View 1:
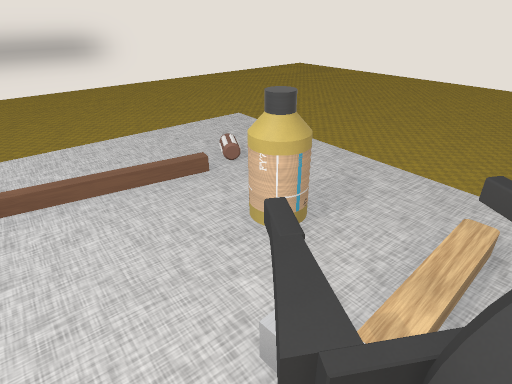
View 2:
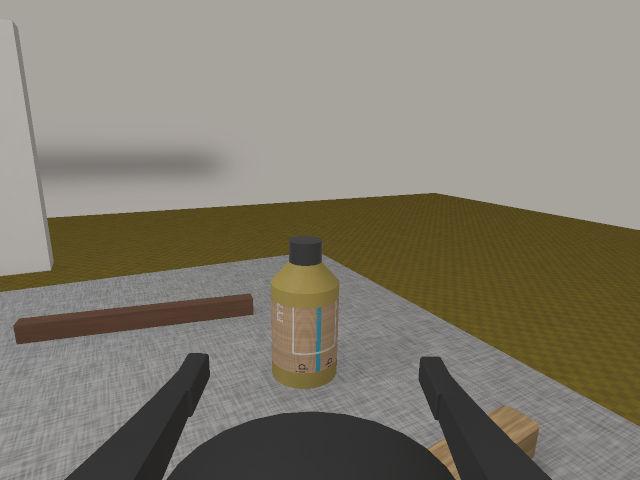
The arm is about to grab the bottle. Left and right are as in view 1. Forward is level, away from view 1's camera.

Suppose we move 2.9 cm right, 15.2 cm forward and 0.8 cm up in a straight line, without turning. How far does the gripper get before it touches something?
All the way
